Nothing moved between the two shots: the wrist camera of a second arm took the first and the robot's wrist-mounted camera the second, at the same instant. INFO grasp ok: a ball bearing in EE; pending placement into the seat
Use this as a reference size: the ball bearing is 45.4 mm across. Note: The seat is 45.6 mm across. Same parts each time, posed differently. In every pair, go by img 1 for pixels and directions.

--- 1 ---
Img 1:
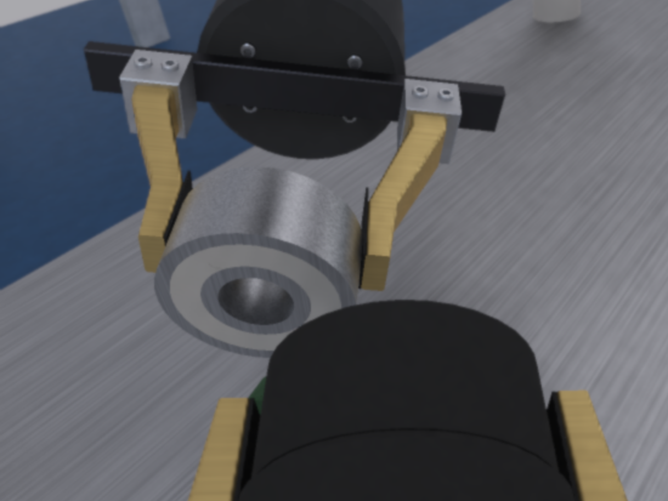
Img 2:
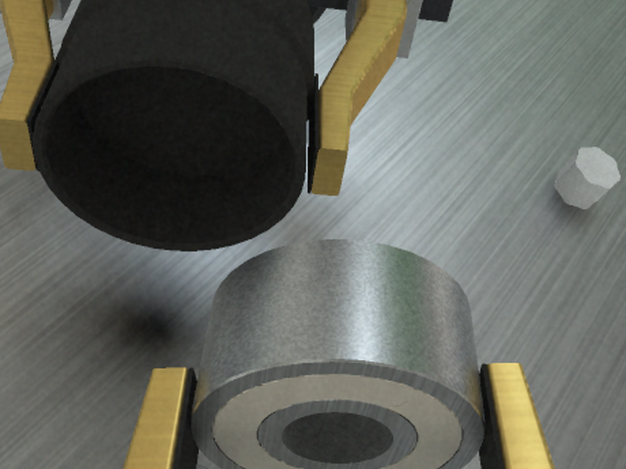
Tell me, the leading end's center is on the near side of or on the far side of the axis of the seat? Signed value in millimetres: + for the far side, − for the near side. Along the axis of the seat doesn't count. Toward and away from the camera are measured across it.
13.7
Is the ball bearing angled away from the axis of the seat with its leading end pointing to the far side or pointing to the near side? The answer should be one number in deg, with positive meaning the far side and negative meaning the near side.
-0.1
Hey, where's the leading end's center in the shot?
(256, 302)
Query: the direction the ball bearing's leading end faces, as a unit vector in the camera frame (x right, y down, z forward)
[-0.04, 0.70, -0.71]
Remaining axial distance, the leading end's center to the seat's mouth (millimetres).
25.8 mm

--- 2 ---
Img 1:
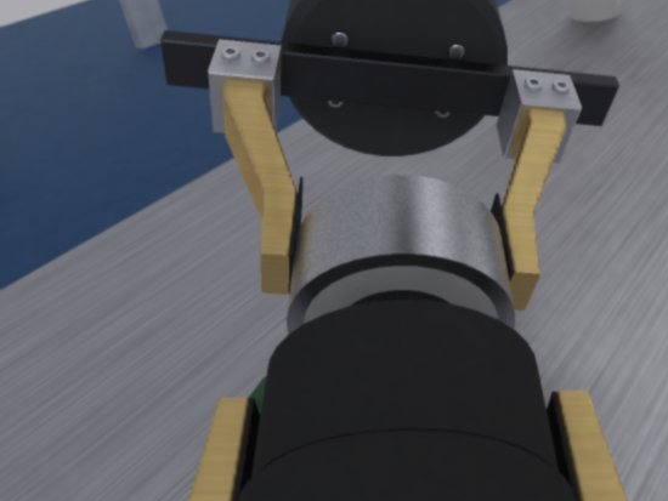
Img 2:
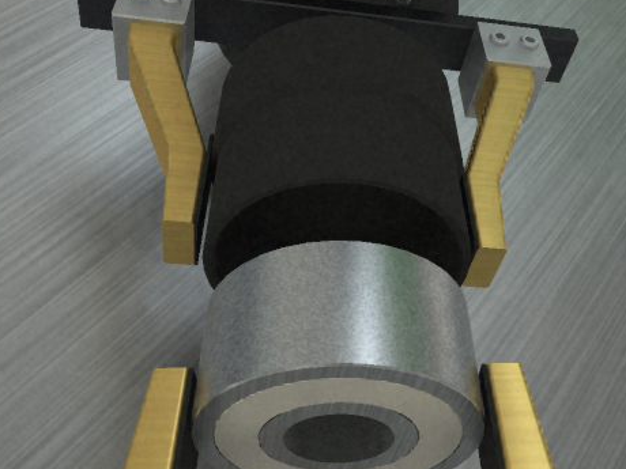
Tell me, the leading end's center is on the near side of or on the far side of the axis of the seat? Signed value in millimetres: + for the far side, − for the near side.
0.0
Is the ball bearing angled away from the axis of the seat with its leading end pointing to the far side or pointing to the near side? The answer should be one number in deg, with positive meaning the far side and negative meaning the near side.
0.0
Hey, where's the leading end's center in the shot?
(400, 328)
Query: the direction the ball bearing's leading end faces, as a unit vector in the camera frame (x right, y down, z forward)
[0.01, 0.71, -0.71]
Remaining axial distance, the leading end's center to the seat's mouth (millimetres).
11.5 mm

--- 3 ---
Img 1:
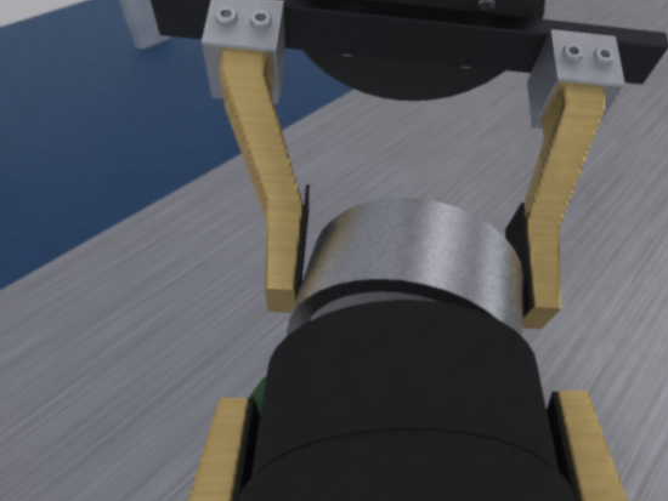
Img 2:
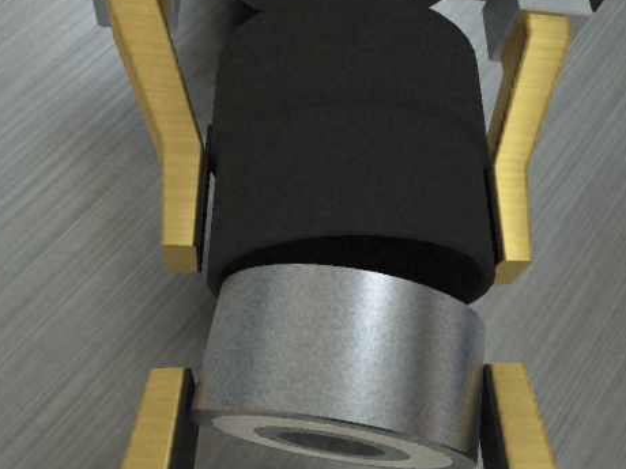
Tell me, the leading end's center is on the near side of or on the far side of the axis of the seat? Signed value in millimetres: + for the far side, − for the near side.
-0.1
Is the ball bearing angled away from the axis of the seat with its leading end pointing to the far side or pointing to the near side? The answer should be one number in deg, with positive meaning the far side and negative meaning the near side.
-1.6
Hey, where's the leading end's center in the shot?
(401, 357)
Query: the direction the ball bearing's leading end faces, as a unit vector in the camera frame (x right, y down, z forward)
[-0.16, 0.68, -0.72]
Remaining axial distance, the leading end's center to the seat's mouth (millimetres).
4.9 mm

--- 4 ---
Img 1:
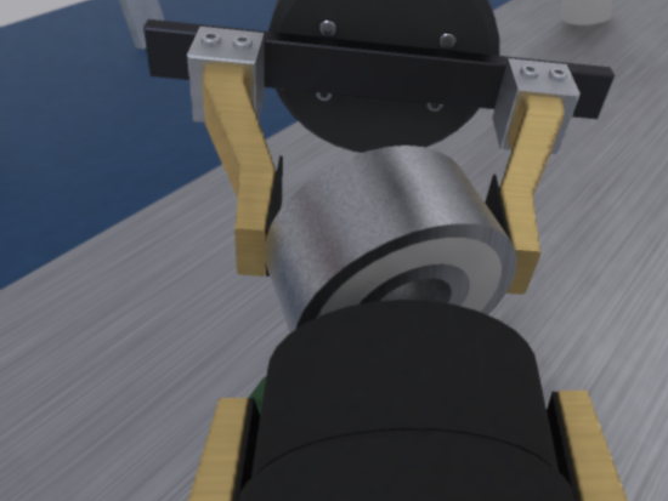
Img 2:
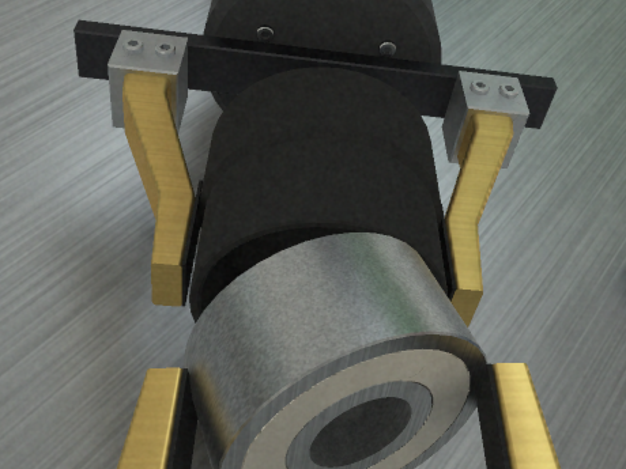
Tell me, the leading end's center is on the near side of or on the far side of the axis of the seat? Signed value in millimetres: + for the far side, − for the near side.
-8.2
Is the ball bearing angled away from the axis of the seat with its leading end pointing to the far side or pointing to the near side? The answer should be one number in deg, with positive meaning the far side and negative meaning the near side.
4.5
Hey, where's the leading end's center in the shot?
(410, 308)
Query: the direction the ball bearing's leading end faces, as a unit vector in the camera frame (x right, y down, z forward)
[0.37, 0.69, -0.62]
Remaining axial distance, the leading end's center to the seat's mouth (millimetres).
10.3 mm

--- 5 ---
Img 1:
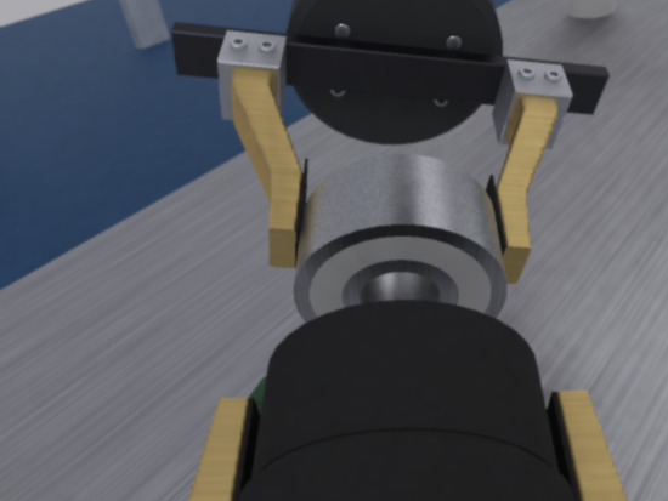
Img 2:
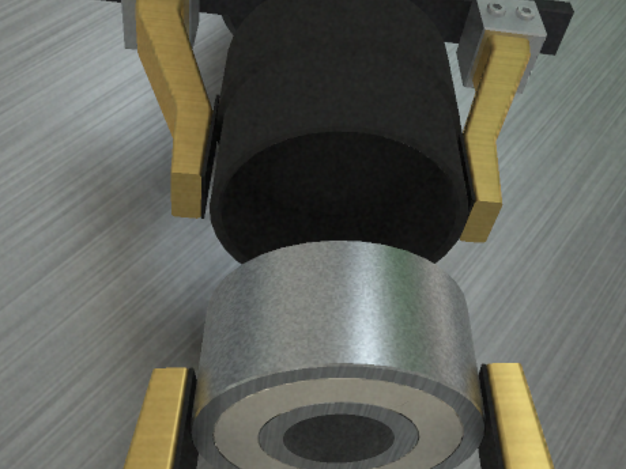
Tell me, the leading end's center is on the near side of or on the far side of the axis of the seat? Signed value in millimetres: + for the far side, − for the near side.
2.7
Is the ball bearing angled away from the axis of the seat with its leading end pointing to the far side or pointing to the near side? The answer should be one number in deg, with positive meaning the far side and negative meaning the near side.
0.0
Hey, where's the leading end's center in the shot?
(400, 298)
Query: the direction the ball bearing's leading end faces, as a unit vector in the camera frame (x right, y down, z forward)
[0.01, 0.71, -0.71]
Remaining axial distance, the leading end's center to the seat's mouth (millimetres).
21.2 mm

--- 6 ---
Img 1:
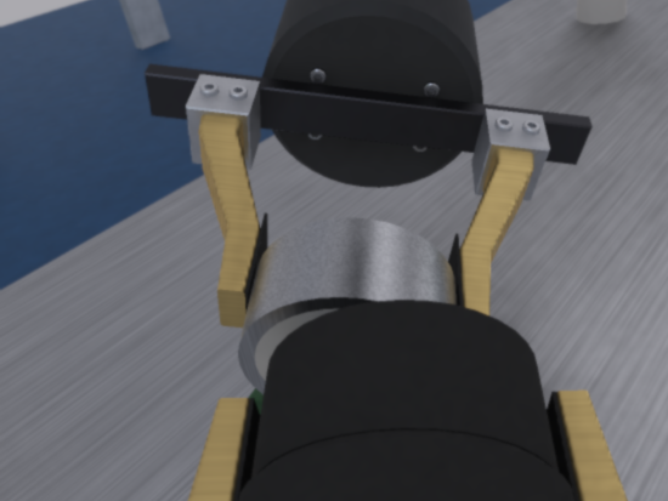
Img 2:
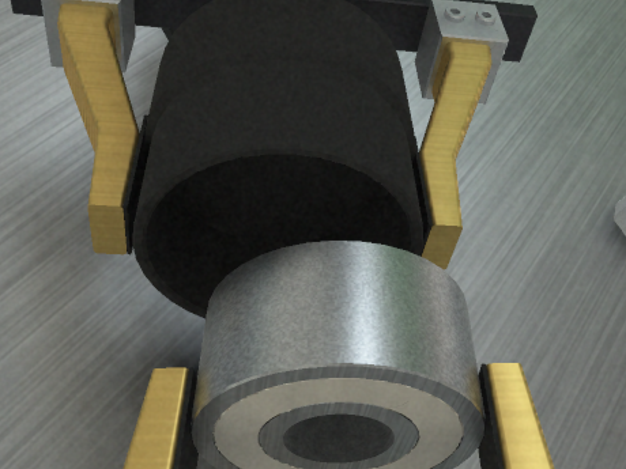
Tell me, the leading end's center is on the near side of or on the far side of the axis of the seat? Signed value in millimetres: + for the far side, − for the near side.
8.9
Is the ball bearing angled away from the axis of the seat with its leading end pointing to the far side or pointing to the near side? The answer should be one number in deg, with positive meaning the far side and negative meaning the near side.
-1.1
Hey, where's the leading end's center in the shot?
(349, 366)
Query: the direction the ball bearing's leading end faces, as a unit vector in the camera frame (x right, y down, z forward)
[-0.03, 0.69, -0.72]
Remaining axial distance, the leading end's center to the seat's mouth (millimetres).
8.2 mm
